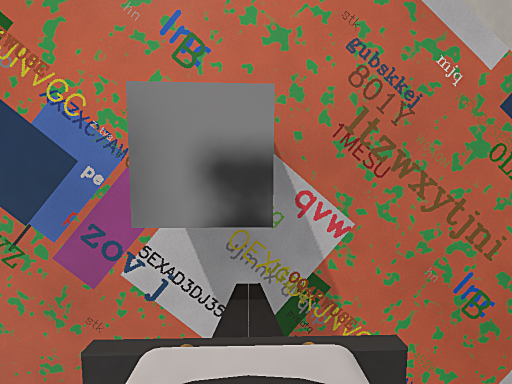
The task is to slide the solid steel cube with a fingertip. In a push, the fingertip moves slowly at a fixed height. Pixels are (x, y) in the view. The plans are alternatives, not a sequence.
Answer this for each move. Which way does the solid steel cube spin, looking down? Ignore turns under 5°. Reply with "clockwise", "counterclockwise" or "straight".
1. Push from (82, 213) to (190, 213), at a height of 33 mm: counterclockwise
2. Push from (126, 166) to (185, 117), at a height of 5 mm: clockwise
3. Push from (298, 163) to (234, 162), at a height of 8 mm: straight
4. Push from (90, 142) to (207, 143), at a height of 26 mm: clockwise
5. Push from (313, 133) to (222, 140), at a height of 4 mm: counterclockwise
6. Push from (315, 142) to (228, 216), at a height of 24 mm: clockwise
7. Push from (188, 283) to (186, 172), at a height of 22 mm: clockwise
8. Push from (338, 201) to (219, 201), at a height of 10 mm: clockwise
